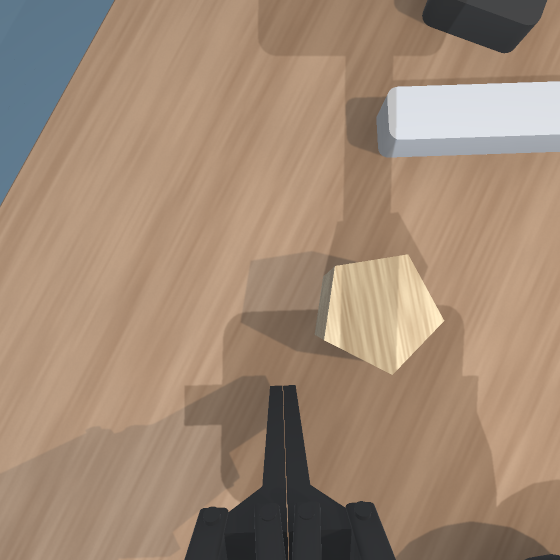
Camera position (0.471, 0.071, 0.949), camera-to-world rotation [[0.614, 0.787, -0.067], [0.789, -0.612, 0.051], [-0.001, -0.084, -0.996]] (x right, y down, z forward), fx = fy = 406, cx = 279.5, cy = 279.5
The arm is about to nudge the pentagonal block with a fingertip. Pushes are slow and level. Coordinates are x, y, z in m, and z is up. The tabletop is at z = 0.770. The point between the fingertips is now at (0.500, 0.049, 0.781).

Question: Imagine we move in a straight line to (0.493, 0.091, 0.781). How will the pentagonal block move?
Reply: It slides along with almost no turn.

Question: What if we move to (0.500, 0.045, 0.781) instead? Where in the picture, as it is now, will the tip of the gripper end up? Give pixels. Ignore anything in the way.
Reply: (275, 410)

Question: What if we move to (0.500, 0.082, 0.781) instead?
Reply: (346, 354)

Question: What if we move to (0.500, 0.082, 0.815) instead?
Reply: (364, 363)
